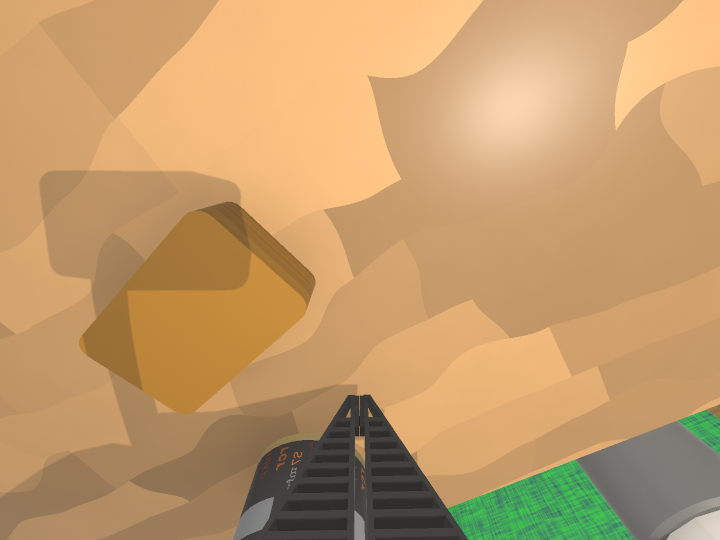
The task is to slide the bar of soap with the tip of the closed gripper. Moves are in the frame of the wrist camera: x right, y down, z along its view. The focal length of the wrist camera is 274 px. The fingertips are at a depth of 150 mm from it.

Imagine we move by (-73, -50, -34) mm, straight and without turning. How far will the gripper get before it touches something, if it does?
About 54 mm

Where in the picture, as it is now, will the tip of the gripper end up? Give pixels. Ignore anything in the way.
(185, 318)
